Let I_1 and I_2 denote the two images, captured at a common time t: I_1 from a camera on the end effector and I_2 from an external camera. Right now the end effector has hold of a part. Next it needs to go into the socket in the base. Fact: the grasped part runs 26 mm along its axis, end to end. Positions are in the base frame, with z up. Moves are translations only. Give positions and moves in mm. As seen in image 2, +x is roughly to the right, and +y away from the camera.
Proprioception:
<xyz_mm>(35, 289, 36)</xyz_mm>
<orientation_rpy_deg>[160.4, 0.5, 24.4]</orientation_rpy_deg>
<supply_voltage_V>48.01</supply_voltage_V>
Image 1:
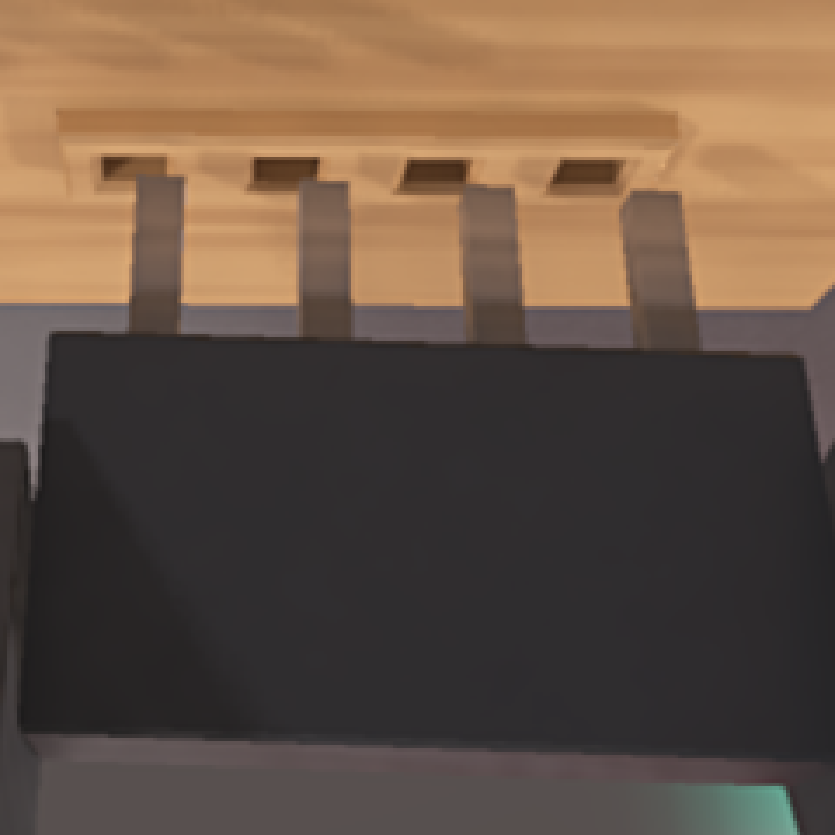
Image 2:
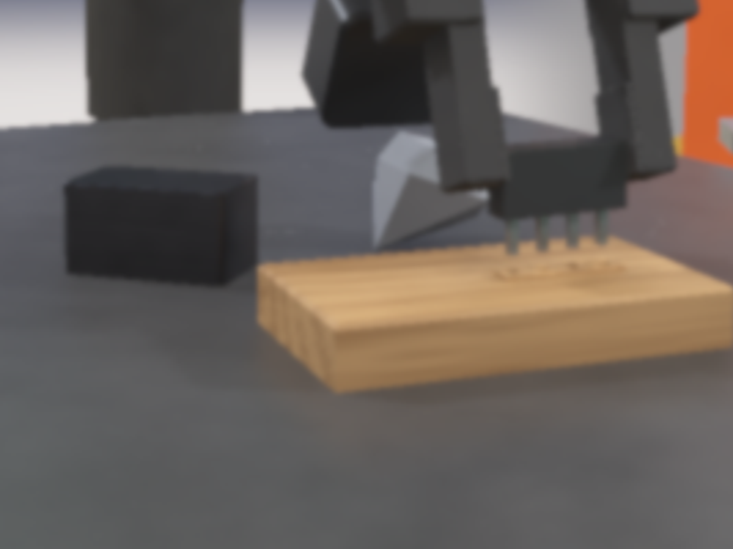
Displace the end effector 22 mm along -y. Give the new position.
(35, 267, 36)
